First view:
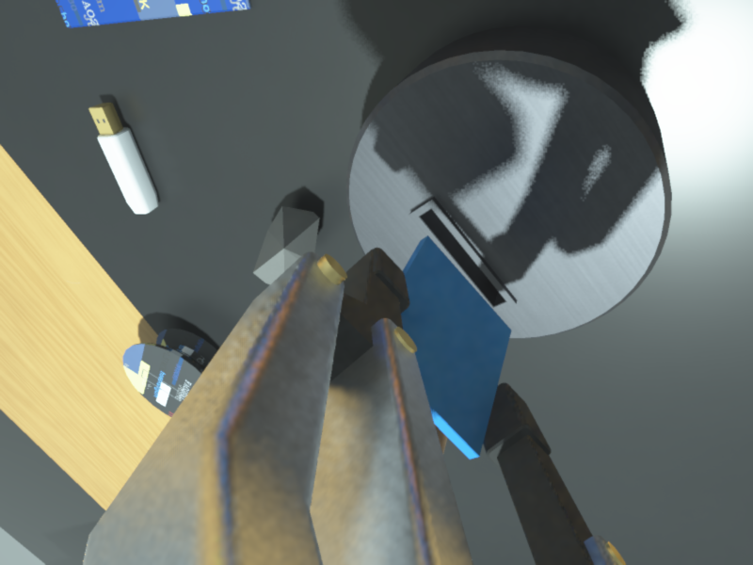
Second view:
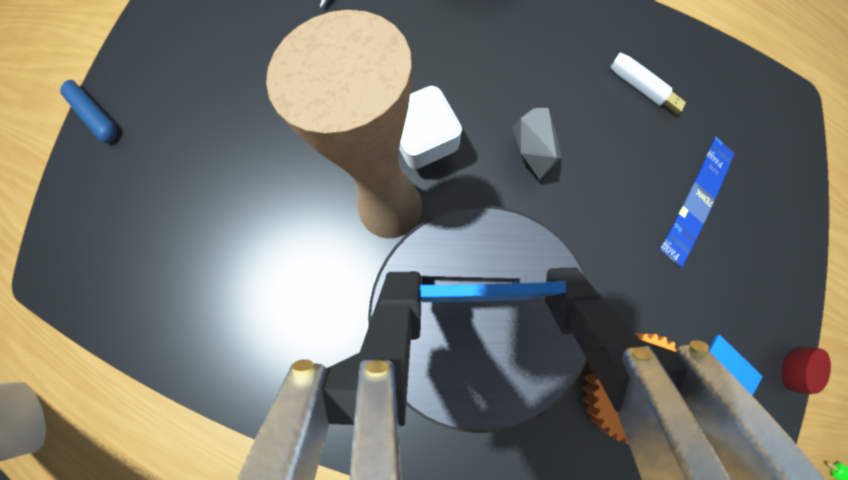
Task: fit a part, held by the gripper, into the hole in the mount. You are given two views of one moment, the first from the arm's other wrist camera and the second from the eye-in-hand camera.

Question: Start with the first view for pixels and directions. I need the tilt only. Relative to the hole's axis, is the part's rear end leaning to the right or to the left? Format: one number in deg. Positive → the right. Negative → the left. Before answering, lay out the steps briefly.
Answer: Leading end at (467, 285)
30 mm back along its center line: (440, 352)
If it were straight, that would be at (441, 354)
The difference has a component of 1.8 px to the left
At about 4.0 px/mm, that's 1.8 / 4.0 = 0.4 mm
Its rear end leans asin(0.4 / 30) = 1° that way, so its leading end points to the right
Answer: -1

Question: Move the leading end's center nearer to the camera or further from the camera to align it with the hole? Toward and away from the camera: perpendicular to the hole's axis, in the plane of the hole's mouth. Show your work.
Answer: Leading end at (467, 285), hole at (463, 260)
Gap along the axis ≈ 19.0 mm
Pushed straight in, it lands at (479, 252)
Its miss has a component of 13.2 px nearer to the camera
Scale that way ≈ 2.51 px/mm
Offset = 13.2 / 2.51 = 5.3 mm
Answer: further

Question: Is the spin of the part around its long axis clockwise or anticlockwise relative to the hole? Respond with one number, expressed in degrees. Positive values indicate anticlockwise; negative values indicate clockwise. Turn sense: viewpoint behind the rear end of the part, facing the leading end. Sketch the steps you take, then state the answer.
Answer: Across its leading end, its midline runs from (424, 237) to (507, 331)
Matched to the hole, that would run from (426, 236) to (505, 332)
So it's rolled about 3° anticlockwise
Answer: 3

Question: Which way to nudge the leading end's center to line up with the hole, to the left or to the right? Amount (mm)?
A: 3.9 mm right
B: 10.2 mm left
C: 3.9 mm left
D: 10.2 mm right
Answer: C

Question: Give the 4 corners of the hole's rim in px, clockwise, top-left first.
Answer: (419, 216), (431, 209), (506, 301), (493, 307)

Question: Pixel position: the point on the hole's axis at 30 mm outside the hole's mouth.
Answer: (440, 316)

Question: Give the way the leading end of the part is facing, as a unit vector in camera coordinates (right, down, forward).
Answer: [0.36, -0.56, 0.75]

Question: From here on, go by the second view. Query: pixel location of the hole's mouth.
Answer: (471, 283)

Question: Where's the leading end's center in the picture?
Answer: (474, 297)

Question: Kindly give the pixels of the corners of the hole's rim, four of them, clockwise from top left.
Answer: (421, 276), (519, 278), (519, 290), (421, 288)

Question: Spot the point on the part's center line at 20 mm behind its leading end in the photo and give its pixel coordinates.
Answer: (481, 294)

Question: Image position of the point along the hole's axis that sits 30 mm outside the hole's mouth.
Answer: (478, 277)

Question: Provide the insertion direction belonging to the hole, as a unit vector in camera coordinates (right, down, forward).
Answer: [0.00, 0.18, 0.98]

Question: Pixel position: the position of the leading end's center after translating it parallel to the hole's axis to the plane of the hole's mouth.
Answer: (470, 299)

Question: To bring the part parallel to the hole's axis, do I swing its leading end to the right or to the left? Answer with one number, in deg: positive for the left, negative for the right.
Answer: -1
